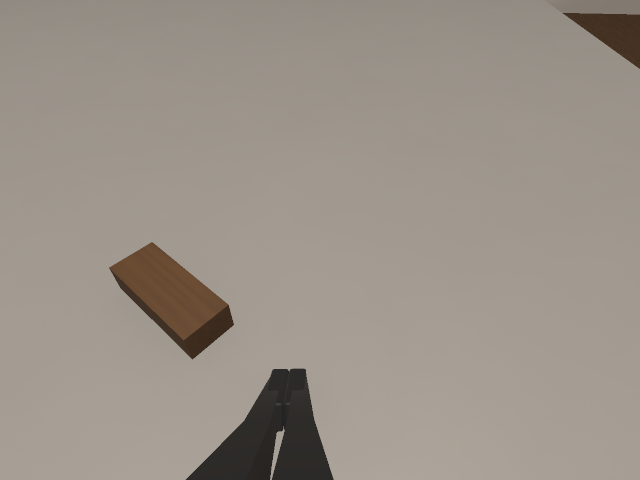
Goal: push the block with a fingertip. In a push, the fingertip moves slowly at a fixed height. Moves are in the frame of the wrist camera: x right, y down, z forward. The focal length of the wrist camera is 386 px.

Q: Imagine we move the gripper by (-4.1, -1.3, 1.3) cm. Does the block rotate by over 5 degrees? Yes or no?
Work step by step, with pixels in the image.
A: The push goes from (289, 380) to (191, 337).
In the image, it goes mostly left.
The center of mass is at (170, 295).
The push's line passes below the center of mass.
Pushing left, below the center of mass, turns it clockwise.
Answer: Yes

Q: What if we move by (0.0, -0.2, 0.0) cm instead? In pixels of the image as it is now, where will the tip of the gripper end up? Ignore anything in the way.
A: (289, 374)

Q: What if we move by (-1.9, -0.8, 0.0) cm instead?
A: (238, 359)

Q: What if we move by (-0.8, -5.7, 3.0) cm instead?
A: (276, 230)
